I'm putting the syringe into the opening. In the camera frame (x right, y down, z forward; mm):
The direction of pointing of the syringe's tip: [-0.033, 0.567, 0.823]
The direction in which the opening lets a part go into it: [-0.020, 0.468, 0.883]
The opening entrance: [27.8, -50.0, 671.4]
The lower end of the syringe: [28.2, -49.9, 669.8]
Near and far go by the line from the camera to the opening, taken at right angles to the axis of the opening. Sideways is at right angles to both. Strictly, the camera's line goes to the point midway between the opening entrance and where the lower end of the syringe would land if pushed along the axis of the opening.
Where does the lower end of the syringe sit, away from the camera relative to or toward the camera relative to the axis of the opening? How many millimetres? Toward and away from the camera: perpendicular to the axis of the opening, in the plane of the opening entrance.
toward, 0.9 mm
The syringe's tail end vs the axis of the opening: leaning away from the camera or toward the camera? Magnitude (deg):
away, 7 degrees
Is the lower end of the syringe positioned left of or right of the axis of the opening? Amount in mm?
right, 0.4 mm
